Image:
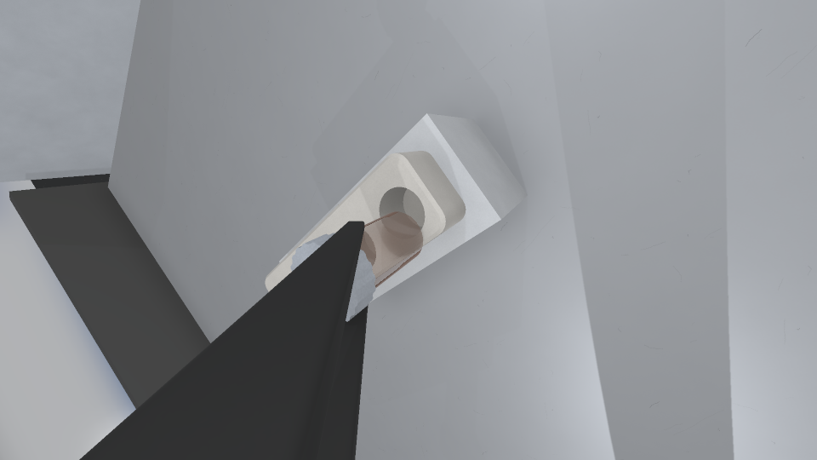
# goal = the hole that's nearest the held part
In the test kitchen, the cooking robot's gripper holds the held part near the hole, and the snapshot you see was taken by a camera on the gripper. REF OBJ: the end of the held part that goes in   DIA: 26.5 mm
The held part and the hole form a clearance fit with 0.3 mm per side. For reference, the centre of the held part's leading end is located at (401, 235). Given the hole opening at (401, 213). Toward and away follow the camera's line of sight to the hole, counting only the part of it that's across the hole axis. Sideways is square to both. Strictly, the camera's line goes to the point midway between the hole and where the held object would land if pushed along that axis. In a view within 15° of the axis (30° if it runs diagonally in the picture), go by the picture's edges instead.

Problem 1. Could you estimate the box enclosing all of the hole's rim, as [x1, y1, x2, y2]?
[379, 186, 424, 238]

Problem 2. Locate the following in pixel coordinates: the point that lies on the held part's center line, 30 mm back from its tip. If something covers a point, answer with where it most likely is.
(365, 257)

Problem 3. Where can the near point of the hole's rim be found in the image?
(421, 203)

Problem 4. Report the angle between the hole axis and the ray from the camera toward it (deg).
34 deg

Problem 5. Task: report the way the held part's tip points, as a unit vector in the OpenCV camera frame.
[0.48, -0.30, 0.82]

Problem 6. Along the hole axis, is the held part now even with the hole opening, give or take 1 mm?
yes

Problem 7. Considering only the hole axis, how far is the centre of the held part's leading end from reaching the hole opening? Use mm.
1 mm

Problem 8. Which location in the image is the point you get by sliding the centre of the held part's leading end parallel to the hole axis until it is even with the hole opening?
(402, 235)

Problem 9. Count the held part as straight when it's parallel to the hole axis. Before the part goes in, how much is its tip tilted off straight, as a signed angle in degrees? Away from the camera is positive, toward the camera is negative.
-2°

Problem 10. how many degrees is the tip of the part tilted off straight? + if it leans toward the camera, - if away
+2°

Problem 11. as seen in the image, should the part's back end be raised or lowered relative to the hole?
it should be raised.

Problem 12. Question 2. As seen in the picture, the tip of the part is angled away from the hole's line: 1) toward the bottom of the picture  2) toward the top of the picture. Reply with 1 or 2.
2

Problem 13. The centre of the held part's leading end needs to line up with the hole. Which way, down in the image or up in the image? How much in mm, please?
up, 10 mm

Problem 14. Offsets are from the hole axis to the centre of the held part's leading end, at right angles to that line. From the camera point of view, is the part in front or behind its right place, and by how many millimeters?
Behind, 5 mm

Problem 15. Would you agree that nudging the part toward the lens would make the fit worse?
No
